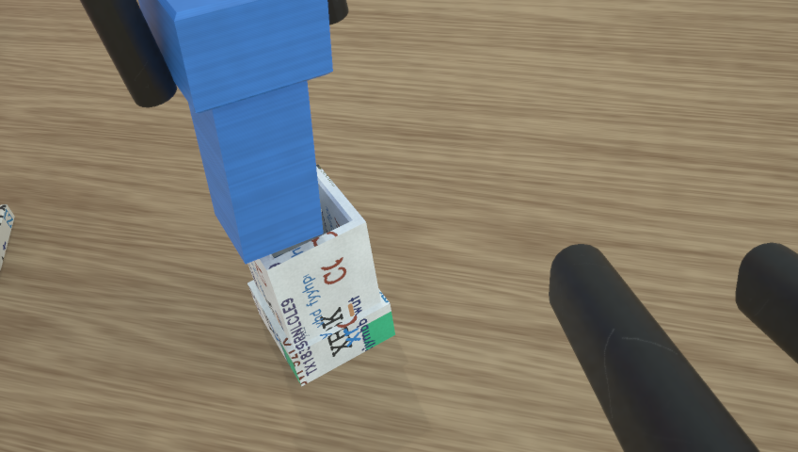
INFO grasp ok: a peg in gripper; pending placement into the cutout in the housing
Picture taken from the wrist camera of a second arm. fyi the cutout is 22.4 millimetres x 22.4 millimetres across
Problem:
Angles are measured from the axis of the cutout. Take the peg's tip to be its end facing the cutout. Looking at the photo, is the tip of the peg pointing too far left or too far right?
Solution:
It's pointing too far left.
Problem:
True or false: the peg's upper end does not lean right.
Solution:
false
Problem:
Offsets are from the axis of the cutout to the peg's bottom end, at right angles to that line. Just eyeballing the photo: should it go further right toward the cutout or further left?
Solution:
It should go further right.
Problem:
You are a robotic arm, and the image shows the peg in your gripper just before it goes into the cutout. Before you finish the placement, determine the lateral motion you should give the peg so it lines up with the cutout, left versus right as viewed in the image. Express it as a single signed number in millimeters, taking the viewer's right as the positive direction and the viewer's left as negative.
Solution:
+7 mm
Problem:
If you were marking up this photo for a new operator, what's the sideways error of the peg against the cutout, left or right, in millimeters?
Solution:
Left, 7 mm
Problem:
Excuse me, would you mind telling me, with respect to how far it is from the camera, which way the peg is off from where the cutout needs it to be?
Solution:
Too near the camera
